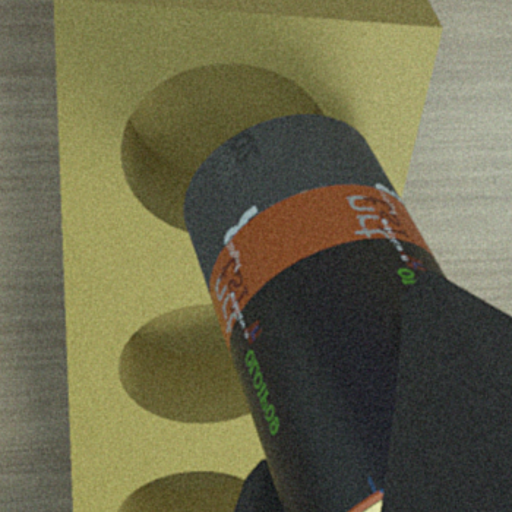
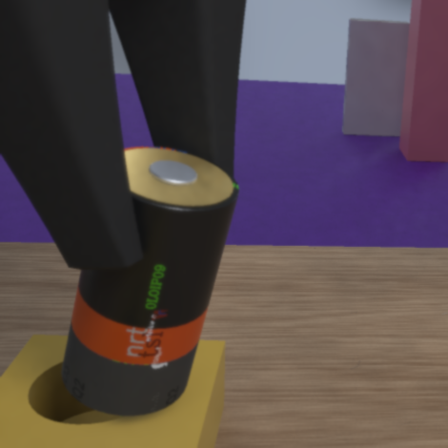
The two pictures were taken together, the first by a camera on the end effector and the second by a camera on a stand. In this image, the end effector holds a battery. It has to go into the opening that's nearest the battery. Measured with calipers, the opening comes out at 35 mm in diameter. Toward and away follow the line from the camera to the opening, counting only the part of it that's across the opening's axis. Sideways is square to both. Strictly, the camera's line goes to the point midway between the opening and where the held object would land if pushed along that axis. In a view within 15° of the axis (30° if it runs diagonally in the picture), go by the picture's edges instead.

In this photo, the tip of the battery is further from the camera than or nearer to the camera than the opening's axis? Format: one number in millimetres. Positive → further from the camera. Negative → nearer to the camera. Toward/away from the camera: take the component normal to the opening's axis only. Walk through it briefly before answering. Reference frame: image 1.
Image 1: tip at (281, 192), opening at (228, 156)
Image 2: tip at (126, 373), opening at (97, 385)
Let g be the gap along the axis, d the offset away from image 1's camera, and s the offset to the right in image 1
s ≈ 7.9 mm
In image 1 it looks 6.6 mm out along the axis: 0.57 g + 0.82 d - 0.04 s = 6.6
In image 2 it looks 2.1 mm out along the axis: 0.85 g - 0.53 d - 0.05 s = 2.1
Solving: g = 5.7 mm, d = 4.5 mm
So: 4.5

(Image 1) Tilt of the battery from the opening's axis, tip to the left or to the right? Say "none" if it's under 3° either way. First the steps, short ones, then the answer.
Tip at (281, 192)
30 mm back along its center line: (345, 331)
If it were straight, that would be at (302, 321)
The difference has a component of 42.4 px to the right
At about 7.07 px/mm, that's 42.4 / 7.07 = 6.0 mm
Its back end leans asin(6.0 / 30) = 12° that way, so its tip points to the left
So: Left

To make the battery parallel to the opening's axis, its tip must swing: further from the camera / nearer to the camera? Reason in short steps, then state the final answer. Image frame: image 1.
Tip at (281, 192)
30 mm back along its center line: (345, 331)
If it were straight, that would be at (302, 321)
The difference has a component of 21.2 px further from the camera
At about 4.97 px/mm, that's 21.2 / 4.97 = 4.3 mm
Its back end leans asin(4.3 / 30) = 8° that way, so its tip points nearer to the camera
So: Further
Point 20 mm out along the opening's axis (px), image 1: (235, 232)
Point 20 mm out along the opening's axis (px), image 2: (95, 320)
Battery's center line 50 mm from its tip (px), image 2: (163, 214)
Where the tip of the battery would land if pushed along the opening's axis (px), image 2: (127, 391)
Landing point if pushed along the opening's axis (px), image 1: (277, 172)
